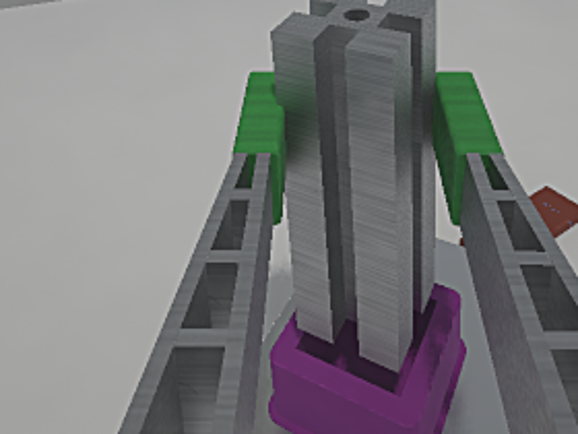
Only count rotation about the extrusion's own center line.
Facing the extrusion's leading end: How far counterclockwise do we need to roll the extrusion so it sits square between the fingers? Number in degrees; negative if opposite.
-27
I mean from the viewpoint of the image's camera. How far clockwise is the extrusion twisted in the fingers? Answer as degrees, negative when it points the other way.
27
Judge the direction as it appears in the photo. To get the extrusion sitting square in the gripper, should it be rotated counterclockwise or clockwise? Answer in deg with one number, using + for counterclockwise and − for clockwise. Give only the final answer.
27
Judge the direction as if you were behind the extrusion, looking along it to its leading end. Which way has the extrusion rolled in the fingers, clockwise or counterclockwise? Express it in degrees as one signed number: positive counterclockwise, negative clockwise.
-27
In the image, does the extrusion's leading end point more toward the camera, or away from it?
Away
